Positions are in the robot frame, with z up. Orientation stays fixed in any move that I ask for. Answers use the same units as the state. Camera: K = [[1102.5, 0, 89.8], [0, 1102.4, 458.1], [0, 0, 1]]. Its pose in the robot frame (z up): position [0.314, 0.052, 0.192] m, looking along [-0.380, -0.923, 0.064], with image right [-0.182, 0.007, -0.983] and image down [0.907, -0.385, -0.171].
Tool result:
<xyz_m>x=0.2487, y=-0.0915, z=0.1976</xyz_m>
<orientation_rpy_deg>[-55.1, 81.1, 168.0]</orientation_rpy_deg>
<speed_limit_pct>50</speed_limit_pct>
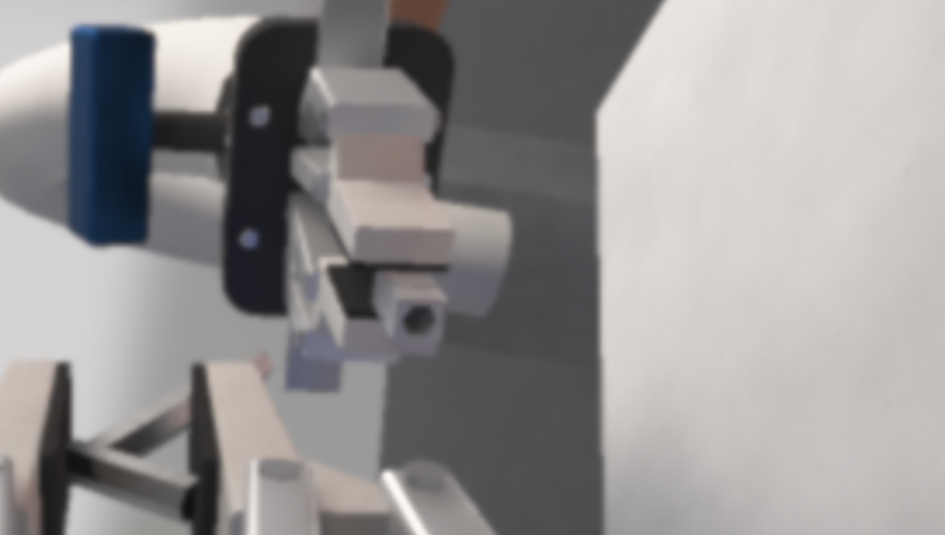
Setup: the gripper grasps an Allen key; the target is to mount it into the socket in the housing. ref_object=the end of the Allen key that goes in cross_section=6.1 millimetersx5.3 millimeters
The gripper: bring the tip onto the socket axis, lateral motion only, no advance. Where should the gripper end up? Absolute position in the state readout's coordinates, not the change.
x=0.2458, y=-0.0911, z=0.1663
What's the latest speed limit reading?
50%
